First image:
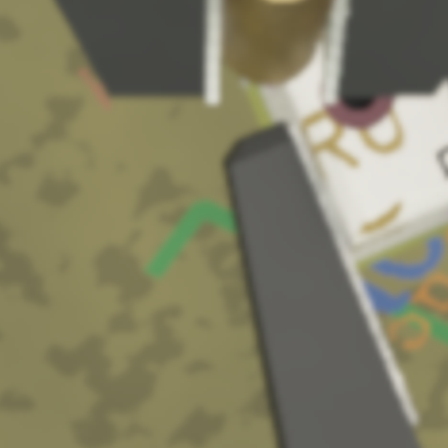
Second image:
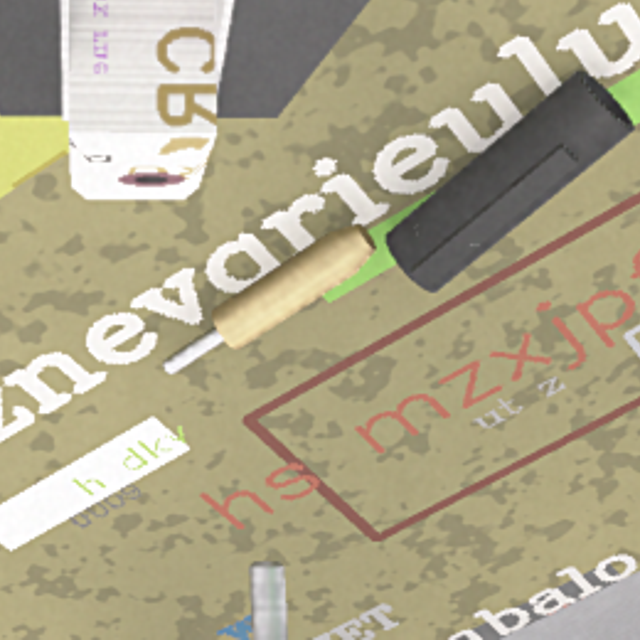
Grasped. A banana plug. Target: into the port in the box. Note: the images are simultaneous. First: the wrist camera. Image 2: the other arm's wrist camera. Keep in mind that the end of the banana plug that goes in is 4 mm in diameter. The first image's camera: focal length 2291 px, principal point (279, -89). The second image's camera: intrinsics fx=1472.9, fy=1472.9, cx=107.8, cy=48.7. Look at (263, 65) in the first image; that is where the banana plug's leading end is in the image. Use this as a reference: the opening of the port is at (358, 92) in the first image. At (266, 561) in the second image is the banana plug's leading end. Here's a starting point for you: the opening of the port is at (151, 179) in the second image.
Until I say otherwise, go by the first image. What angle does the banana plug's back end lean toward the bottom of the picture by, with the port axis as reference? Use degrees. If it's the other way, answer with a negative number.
2

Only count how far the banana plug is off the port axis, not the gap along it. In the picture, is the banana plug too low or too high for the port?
It's too low in the picture.

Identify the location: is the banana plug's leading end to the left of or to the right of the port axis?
Left

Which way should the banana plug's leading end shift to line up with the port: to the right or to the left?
Right
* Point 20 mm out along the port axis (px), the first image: (371, 59)
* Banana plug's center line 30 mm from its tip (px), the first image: (273, 12)
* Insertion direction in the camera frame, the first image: [-0.04, 0.24, 0.97]
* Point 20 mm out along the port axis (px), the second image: (152, 345)
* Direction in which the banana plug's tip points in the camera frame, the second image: [-0.02, -0.94, 0.33]
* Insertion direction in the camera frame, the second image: [0.00, -0.95, 0.30]
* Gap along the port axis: 44.2 mm
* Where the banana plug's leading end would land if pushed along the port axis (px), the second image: (255, 180)
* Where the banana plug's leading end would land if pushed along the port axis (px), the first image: (251, 137)
